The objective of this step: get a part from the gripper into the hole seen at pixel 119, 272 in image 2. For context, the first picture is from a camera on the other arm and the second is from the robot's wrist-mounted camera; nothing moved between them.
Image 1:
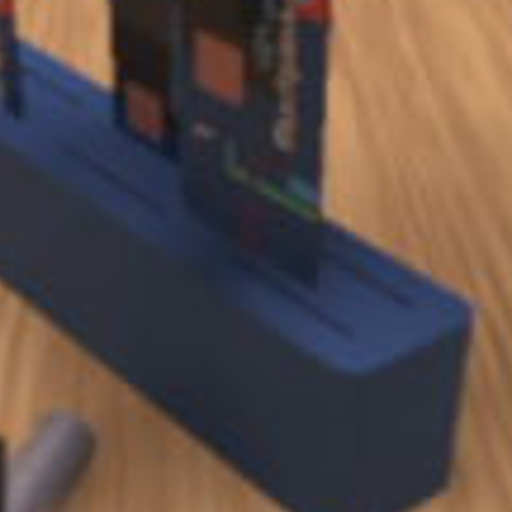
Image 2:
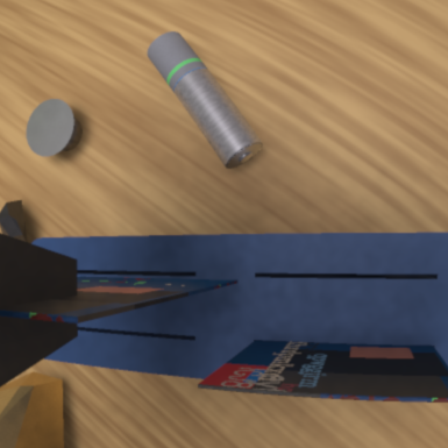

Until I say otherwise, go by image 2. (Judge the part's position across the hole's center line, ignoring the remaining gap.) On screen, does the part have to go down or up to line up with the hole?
Up
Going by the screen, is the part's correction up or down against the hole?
The correction is up on the screen.
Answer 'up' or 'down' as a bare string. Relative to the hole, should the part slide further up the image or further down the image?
up
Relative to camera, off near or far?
Near
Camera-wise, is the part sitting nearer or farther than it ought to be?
nearer
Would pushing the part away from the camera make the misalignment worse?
No
